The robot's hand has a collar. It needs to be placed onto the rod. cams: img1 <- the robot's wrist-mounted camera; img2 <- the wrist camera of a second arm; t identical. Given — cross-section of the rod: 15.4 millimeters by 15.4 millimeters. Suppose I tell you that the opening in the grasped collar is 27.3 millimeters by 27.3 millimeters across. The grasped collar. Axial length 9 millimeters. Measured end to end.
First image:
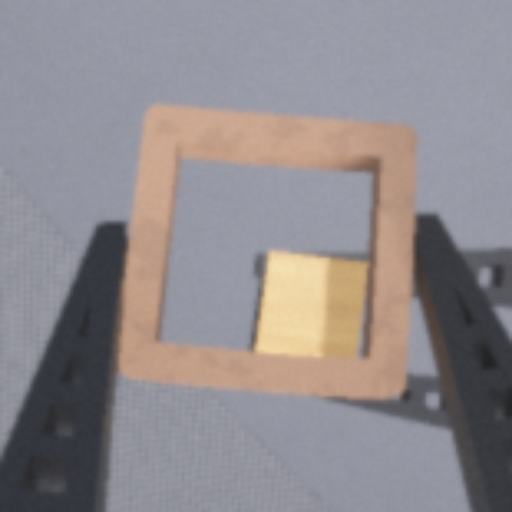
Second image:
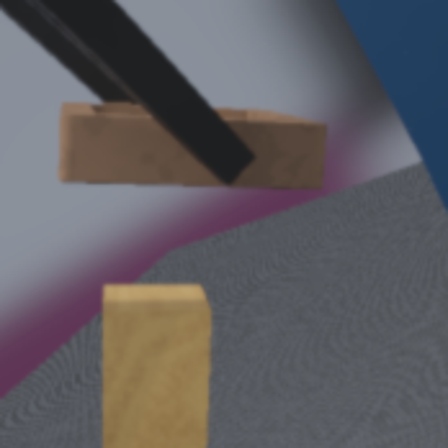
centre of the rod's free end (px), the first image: [312, 305]
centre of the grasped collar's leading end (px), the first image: [268, 260]
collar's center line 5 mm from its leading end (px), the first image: [270, 254]
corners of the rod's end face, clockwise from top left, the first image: [270, 251], [368, 262], [356, 359], [256, 347]
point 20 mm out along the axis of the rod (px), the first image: [320, 292]
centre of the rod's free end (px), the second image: [154, 296]
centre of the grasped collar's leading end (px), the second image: [177, 169]
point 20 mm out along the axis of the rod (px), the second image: [155, 165]
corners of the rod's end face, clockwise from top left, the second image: [104, 285], [200, 284], [211, 310], [103, 310]
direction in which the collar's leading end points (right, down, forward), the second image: [-0.03, 0.98, 0.17]
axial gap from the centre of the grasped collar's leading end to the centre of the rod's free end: 19 mm
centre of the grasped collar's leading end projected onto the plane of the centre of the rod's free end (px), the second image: [176, 285]
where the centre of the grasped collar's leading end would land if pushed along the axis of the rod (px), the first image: [267, 275]
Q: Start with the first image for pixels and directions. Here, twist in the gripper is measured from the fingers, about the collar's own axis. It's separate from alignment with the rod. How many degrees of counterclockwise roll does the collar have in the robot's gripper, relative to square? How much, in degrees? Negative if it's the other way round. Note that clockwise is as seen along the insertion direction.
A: -7
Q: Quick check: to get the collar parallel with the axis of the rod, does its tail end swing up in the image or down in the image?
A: down
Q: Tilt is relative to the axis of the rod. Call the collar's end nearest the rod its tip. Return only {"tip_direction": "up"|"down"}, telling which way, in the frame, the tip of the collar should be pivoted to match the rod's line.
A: {"tip_direction": "up"}
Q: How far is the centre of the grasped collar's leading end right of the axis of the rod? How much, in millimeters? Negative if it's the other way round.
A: -7
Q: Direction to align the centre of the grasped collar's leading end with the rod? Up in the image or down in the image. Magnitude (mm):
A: down, 5 mm
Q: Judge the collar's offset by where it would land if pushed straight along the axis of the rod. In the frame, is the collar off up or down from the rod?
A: up
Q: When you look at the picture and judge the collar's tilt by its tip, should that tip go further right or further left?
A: The tip should go further right.
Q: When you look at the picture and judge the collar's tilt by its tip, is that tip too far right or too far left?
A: The tip is too far left.
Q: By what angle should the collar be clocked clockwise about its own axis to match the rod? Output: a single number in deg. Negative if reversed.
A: +3
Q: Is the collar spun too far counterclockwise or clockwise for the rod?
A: Counterclockwise
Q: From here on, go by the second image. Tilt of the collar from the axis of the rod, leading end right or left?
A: left
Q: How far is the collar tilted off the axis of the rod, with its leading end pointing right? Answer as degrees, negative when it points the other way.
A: -2
